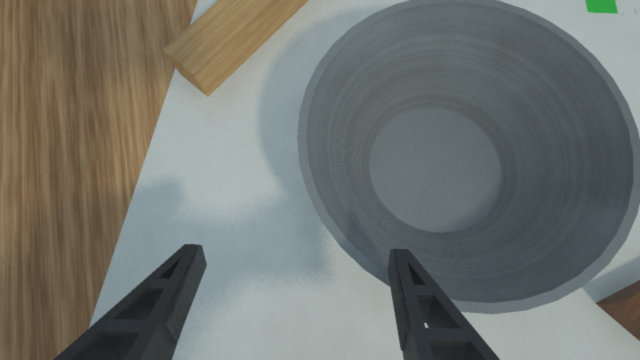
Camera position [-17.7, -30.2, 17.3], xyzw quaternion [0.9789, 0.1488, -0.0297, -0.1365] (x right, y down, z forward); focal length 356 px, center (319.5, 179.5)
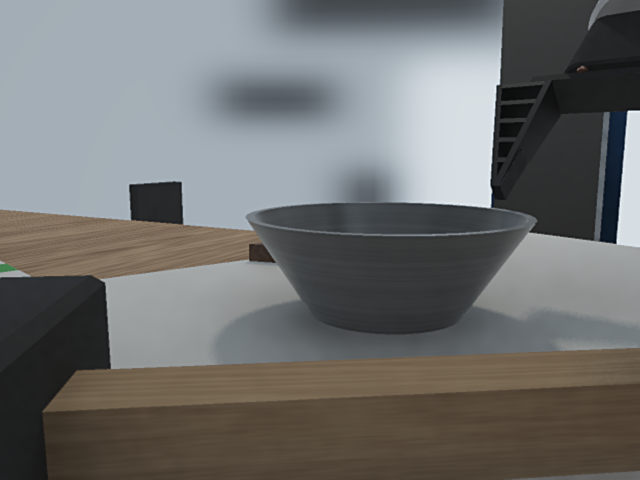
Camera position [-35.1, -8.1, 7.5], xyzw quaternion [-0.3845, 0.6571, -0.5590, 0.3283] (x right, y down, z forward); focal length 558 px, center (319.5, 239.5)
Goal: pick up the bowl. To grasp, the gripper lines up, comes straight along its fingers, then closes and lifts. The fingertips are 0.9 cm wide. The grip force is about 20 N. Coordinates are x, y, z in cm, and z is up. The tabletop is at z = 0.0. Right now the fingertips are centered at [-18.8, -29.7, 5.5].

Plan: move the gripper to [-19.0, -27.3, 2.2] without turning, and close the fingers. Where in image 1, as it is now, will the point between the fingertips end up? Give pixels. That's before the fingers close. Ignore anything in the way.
[317, 206]

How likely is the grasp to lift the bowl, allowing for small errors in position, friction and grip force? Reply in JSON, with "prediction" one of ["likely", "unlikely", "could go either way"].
{"prediction": "unlikely"}
